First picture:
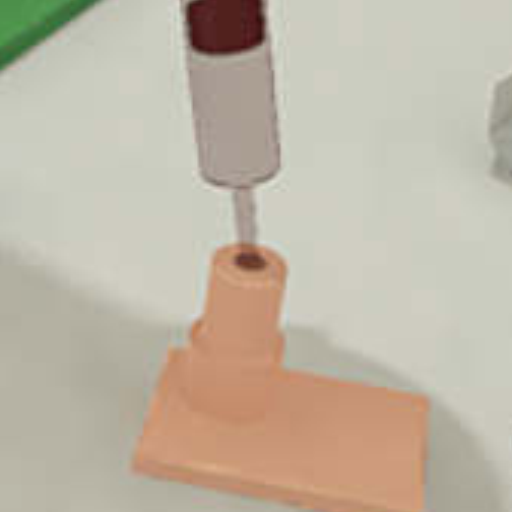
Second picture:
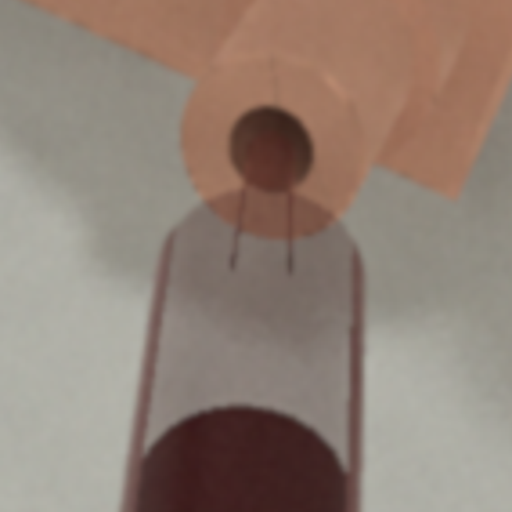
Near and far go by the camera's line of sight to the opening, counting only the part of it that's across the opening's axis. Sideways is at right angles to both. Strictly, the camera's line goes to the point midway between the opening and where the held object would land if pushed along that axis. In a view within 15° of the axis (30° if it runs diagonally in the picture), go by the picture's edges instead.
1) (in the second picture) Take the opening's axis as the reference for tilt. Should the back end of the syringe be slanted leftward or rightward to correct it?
It should be slanted leftward.
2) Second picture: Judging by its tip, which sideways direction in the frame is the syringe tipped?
Left
